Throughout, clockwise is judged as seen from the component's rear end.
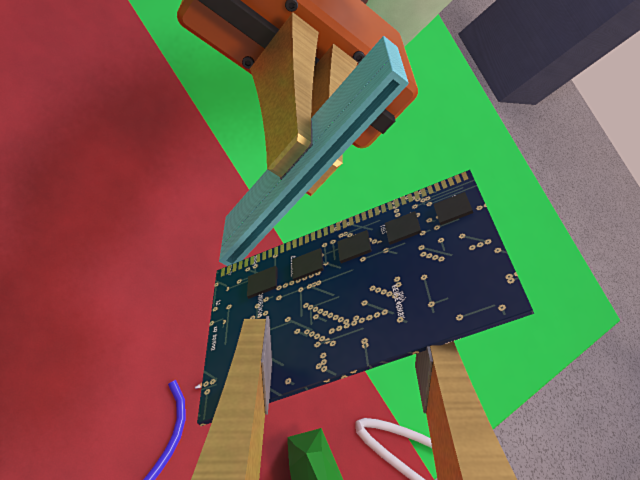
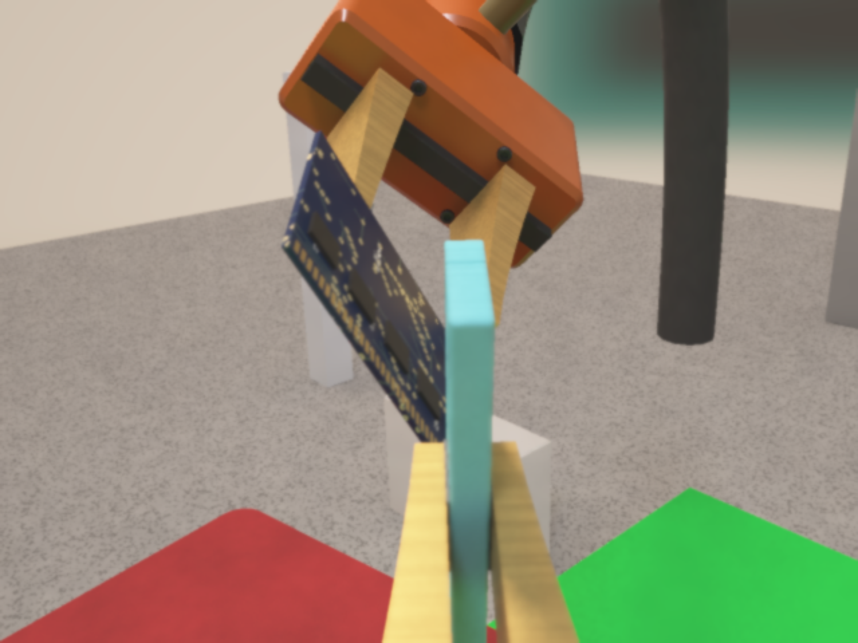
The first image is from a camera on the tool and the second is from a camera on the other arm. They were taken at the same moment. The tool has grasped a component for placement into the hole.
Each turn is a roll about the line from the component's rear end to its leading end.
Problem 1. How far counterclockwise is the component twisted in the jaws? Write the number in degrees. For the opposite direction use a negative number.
25
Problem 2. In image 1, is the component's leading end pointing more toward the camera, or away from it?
Away
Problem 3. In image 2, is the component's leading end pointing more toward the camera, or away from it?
Toward
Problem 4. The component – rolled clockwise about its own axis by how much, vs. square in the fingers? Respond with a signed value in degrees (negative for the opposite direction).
-25
